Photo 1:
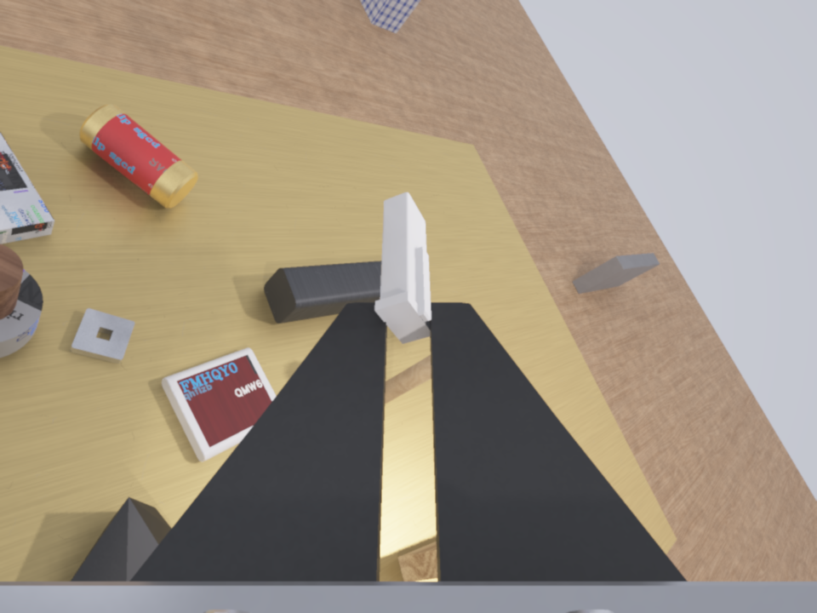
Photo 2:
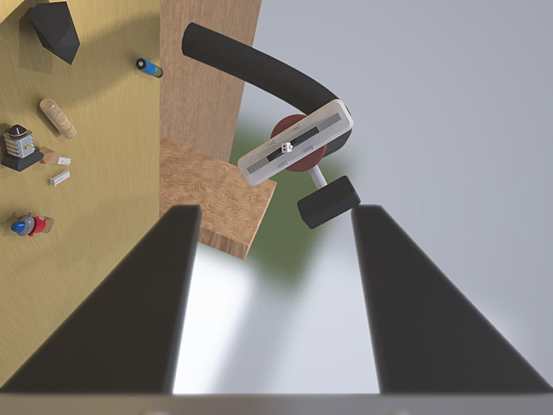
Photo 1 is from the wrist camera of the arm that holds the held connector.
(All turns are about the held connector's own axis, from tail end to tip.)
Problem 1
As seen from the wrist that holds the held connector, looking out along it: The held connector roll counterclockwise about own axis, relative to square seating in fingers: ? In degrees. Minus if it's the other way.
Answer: +24.9
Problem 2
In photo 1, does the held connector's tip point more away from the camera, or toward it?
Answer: away
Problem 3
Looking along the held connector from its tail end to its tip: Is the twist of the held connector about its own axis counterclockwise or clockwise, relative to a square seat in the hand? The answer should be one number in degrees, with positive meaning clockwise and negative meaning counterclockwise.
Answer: -24.9
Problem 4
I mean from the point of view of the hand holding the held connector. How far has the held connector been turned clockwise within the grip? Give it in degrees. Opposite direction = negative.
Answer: -24.9
